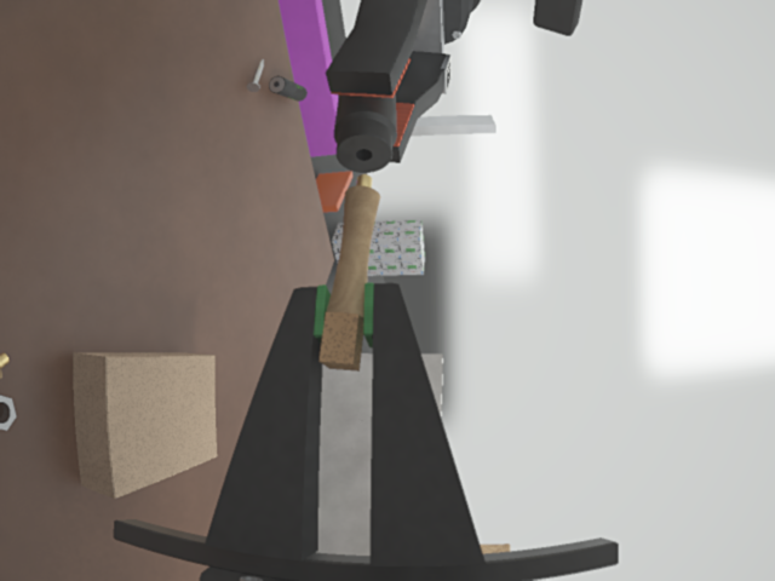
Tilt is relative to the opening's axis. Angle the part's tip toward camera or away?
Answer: away
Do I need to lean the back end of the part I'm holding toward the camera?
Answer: Yes.
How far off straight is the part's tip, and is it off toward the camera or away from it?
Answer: 6°, toward the camera
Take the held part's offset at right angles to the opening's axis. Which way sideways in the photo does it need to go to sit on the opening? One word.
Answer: left
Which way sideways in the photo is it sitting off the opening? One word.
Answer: right
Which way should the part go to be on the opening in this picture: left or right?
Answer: left
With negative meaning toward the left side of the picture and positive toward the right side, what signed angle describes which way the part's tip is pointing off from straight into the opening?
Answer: +5°
